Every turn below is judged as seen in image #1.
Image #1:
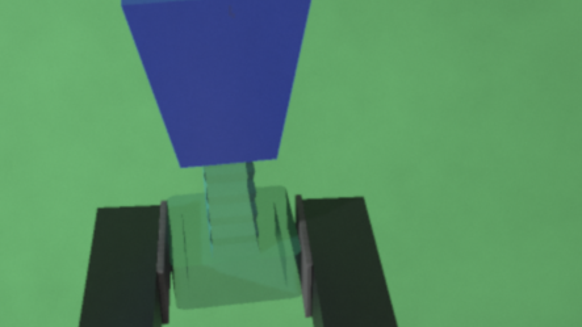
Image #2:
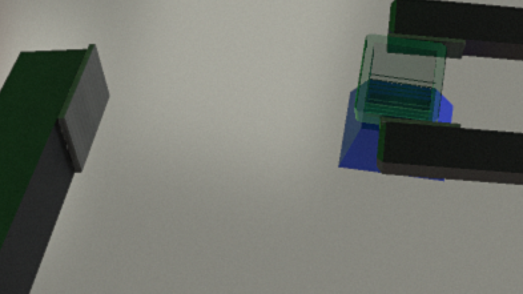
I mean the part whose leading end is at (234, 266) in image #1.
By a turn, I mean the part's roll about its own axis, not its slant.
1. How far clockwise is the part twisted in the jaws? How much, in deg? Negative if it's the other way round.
-3
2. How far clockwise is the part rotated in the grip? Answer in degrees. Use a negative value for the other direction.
-3
